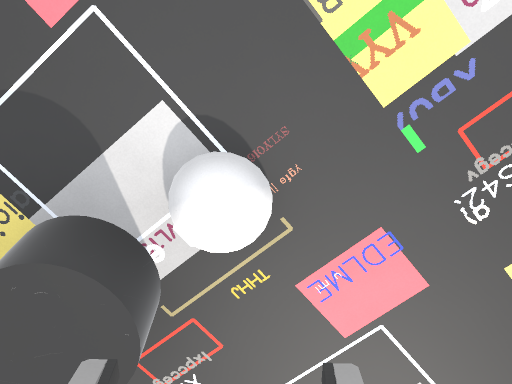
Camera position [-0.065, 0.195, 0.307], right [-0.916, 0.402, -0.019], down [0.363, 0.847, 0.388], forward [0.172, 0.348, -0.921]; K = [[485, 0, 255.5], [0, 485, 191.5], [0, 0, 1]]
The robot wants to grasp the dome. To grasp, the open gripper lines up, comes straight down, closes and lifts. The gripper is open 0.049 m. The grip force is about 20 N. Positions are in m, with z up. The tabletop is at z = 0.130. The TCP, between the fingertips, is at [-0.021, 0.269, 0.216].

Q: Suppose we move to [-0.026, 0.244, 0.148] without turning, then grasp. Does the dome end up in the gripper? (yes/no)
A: no
